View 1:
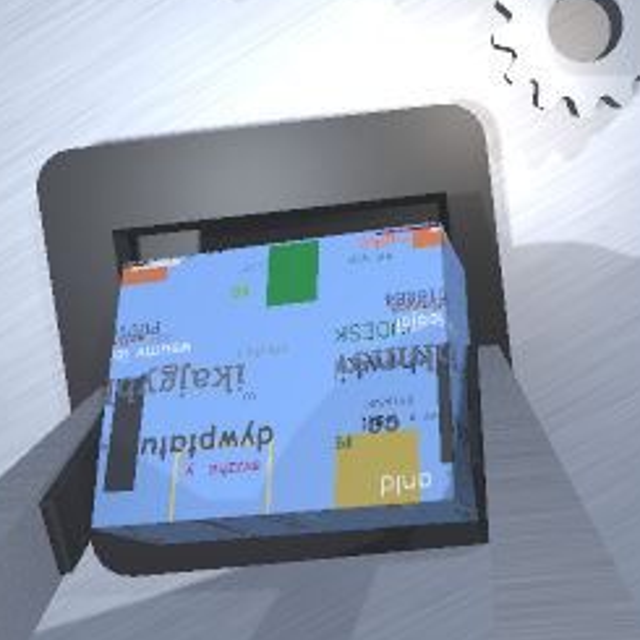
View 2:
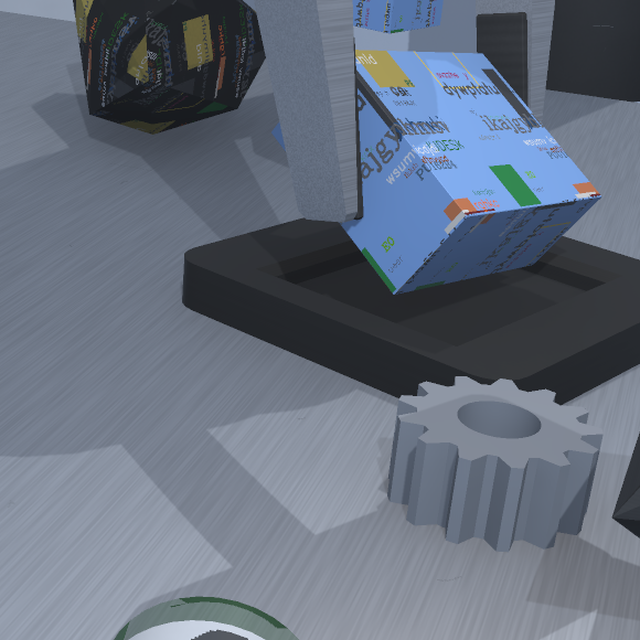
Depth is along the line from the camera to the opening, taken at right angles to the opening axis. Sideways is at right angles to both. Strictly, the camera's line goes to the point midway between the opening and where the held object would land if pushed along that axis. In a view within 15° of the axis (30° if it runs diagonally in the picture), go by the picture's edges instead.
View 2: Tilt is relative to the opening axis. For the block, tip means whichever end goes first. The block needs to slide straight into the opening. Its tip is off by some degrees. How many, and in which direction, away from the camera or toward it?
14 degrees, away from the camera.
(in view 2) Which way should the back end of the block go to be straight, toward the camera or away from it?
Away from the camera, by 14°.
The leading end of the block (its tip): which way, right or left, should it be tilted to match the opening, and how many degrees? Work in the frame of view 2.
Right, 31°
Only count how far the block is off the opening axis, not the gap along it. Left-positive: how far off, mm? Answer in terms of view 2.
9.2 mm
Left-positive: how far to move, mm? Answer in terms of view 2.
-9.2 mm
